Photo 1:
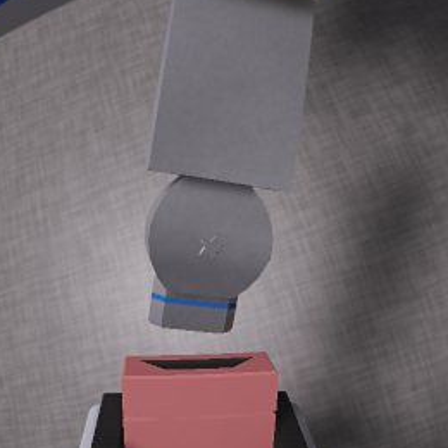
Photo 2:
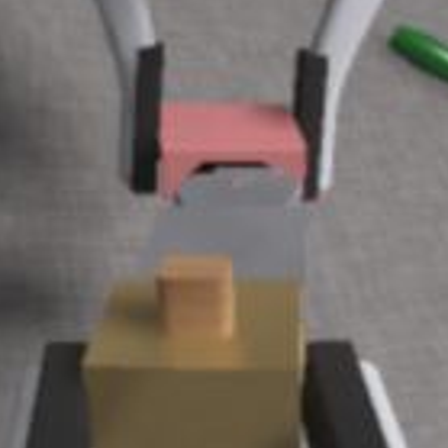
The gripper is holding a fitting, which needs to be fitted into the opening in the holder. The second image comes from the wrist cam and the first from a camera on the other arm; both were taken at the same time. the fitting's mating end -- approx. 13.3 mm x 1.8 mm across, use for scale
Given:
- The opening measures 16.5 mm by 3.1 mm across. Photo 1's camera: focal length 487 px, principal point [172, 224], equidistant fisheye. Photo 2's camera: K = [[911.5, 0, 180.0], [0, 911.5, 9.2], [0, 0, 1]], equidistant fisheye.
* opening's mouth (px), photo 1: [198, 364]
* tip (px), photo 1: [191, 329]
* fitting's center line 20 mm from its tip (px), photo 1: [212, 198]
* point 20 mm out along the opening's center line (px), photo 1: [199, 242]
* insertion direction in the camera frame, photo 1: [0.01, 0.99, 0.10]
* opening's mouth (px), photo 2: [232, 173]
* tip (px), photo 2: [245, 172]
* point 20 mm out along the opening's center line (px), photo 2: [243, 223]
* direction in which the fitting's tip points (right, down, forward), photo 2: [0.13, -0.21, 0.97]
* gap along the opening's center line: 7.1 mm
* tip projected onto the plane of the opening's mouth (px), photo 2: [242, 156]
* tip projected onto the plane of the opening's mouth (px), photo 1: [191, 371]

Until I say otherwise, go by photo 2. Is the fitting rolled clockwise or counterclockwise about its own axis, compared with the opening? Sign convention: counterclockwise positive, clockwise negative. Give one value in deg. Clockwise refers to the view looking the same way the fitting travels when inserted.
4

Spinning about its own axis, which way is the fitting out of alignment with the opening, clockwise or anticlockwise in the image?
It's out anticlockwise.

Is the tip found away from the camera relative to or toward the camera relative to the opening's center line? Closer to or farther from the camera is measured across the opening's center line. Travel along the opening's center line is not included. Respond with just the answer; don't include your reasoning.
toward

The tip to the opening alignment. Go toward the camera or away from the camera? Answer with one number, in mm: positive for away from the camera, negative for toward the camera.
2.7

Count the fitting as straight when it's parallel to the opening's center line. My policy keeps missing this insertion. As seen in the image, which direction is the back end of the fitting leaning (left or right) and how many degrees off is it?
Left, 9 degrees

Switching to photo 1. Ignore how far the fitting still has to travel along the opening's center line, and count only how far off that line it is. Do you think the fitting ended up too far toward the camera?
Yes

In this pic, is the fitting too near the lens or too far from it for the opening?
Too near
